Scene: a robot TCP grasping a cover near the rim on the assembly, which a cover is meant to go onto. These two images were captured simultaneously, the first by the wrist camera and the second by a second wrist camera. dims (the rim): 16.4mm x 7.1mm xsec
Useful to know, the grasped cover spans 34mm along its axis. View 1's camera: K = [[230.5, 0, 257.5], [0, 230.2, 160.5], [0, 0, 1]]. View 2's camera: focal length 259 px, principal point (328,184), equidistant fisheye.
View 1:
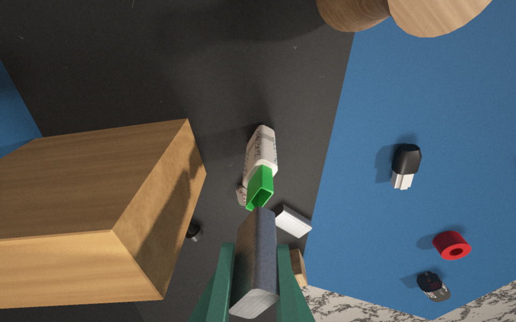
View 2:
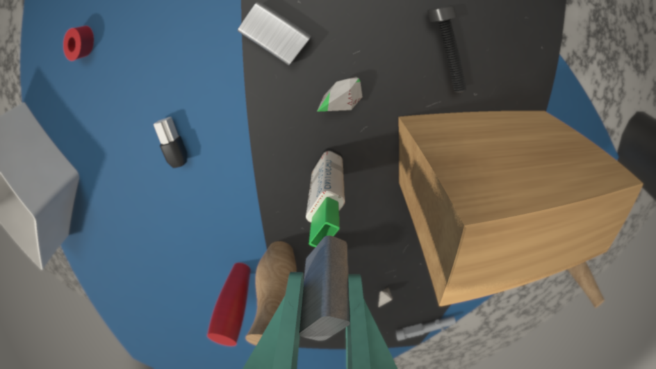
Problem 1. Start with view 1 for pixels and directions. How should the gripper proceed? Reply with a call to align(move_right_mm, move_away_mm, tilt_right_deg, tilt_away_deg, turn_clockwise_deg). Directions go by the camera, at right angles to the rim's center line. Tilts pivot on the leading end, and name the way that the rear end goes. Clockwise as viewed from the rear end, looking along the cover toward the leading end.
align(1.2, -2.3, 0, 0, -1)

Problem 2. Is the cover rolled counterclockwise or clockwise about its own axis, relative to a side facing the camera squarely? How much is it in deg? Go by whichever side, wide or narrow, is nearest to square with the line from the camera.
28° clockwise

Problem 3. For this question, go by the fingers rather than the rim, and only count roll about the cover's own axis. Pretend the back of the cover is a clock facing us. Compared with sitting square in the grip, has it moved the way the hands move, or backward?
It has moved the way the hands move, 28°.

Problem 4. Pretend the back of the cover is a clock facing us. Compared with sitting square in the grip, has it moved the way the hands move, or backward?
It has moved the way the hands move, 28°.
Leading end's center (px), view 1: (255,221)
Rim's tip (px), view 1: (259,200)
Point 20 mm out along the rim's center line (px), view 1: (258,234)
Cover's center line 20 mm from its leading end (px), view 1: (254,263)
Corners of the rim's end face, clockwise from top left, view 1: (261,186), (274,192), (257,213), (244,208)
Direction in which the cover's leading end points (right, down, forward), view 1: [0.02, -0.56, 0.83]
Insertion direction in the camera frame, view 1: [0.02, -0.56, 0.83]
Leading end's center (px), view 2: (325,252)
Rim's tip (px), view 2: (323,236)
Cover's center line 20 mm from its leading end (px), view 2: (324,293)
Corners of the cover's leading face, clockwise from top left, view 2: (327,233), (349,242), (324,268), (304,260)
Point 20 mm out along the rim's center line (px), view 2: (322,272)
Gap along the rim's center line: 11 mm
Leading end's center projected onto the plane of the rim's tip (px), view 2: (326,232)
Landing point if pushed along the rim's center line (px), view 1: (256,203)

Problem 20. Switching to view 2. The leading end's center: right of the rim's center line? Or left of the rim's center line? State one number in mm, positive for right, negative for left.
1

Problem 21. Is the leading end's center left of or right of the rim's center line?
Right
